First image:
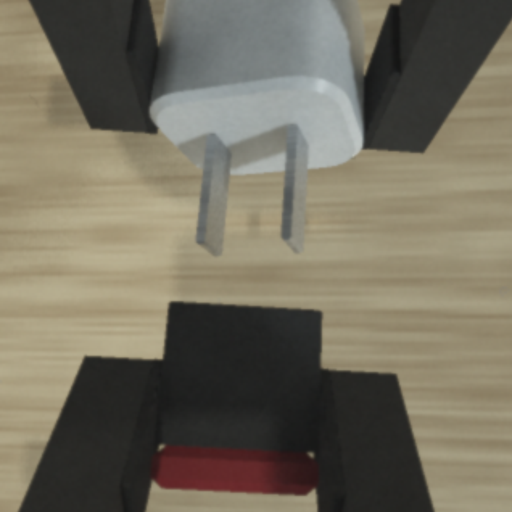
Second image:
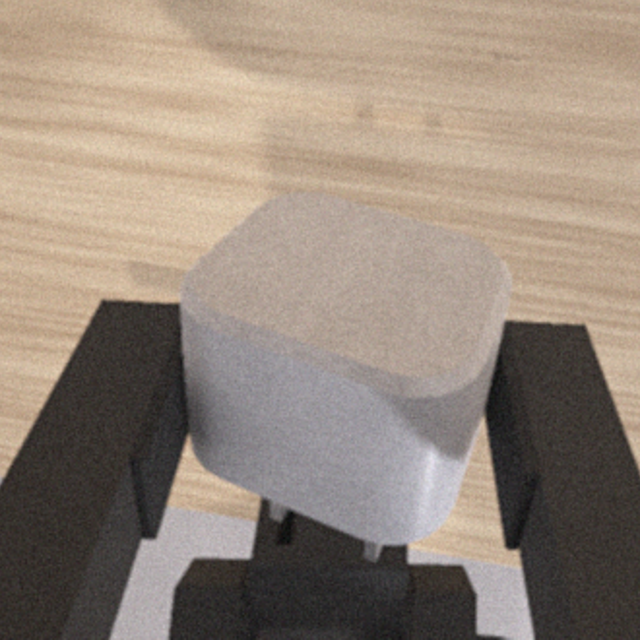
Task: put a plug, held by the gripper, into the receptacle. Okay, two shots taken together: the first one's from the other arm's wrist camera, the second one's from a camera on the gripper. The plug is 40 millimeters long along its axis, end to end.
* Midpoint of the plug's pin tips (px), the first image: [249, 248]
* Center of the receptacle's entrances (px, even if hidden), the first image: [245, 314]
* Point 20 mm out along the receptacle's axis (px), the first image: [253, 190]
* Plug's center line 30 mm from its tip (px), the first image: [264, 69]
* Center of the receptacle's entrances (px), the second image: [332, 520]
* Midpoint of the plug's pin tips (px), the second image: [332, 519]
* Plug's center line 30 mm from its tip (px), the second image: [348, 343]
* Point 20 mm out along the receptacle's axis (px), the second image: [339, 422]
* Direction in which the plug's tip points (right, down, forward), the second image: [-0.11, 0.87, 0.48]
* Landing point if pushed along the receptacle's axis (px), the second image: [330, 558]
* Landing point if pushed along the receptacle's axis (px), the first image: [245, 306]
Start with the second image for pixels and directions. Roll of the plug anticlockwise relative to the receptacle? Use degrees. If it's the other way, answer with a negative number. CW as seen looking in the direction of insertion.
-21
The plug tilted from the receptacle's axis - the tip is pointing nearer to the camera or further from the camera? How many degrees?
0°
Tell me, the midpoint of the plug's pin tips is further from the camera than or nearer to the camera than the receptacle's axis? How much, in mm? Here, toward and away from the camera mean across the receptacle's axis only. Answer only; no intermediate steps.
Nearer, 5 mm
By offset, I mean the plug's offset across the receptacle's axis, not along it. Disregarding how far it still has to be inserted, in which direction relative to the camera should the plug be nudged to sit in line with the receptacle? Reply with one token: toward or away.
away
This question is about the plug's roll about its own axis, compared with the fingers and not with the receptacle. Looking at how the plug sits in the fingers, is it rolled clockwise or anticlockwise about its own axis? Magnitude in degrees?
Clockwise, 21°
